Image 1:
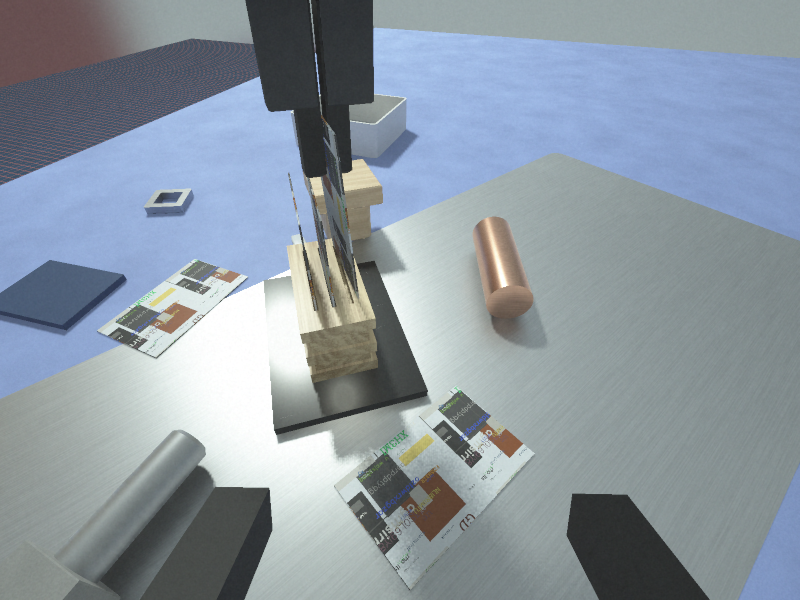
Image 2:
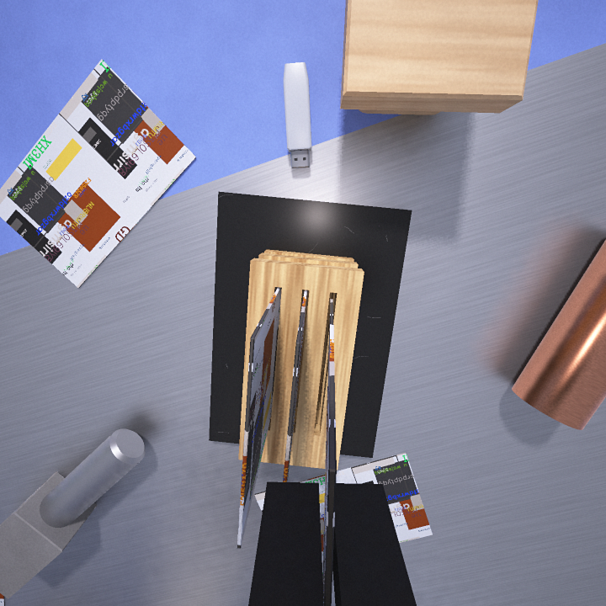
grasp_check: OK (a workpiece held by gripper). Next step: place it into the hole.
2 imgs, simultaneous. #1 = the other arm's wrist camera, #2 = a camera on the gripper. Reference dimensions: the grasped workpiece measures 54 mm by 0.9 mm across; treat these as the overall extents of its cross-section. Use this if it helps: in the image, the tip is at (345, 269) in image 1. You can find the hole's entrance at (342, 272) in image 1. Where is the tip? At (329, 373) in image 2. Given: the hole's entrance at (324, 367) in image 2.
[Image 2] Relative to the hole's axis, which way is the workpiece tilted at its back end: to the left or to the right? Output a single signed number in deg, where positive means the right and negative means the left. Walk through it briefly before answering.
Tip at (329, 373)
50 mm back along its center line: (328, 466)
If it were straight, that would be at (336, 467)
The difference has a component of 8.4 px to the left
At about 4.51 px/mm, that's 8.4 / 4.51 = 1.9 mm
Its back end leans asin(1.9 / 50) = 2° that way, so its tip points to the right
Answer: -2

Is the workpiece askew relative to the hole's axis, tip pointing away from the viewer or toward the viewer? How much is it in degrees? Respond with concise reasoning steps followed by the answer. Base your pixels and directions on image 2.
If it were straight, the workpiece would be seen about 24° from end-on
It's seen about 24° from end-on
Its back end leans 24 - 24 = 0°
Answer: 0 degrees

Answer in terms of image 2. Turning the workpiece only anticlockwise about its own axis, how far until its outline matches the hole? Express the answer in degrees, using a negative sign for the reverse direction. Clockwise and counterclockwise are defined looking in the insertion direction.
-5

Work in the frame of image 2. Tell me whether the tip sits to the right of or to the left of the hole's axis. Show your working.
Tip at (329, 373), hole at (324, 367)
Gap along the axis ≈ 2.5 mm
Pushed straight in, it lands at (329, 370)
Its miss has a component of 4.1 px to the right
Scale that way ≈ 2.77 px/mm
Offset = 4.1 / 2.77 = 1.5 mm
Answer: right

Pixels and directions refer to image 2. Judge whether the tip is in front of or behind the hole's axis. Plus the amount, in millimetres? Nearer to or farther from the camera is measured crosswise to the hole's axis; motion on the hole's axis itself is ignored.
1.1 mm behind

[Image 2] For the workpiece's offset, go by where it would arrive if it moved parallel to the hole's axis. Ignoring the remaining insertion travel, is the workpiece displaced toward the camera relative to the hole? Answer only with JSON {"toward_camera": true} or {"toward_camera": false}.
{"toward_camera": false}

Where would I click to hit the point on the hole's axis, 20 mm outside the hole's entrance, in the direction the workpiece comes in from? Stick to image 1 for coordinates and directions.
(338, 243)

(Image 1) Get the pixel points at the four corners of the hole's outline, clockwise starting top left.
(332, 245), (336, 245), (354, 303), (349, 304)

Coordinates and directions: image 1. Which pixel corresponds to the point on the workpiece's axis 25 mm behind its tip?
(339, 233)

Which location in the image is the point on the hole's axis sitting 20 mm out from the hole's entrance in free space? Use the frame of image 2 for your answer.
(326, 393)

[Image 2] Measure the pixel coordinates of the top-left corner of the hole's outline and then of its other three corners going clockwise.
(329, 292), (337, 293), (320, 435), (313, 435)

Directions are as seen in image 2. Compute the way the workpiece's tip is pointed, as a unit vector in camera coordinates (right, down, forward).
[0.07, -0.23, 0.97]

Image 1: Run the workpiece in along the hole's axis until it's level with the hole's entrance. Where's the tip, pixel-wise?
(345, 272)
